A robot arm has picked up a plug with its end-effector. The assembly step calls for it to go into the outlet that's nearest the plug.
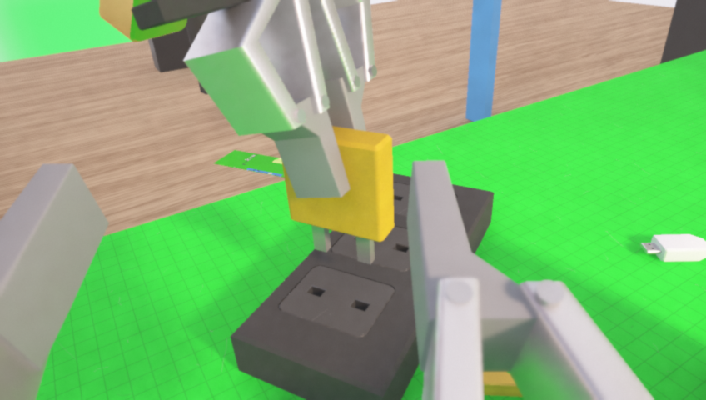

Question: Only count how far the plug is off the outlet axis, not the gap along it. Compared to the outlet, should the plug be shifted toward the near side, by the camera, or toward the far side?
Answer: Toward the near side, 12.1 mm.
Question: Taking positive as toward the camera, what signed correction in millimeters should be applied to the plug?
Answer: +12.1 mm
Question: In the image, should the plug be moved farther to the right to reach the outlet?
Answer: No
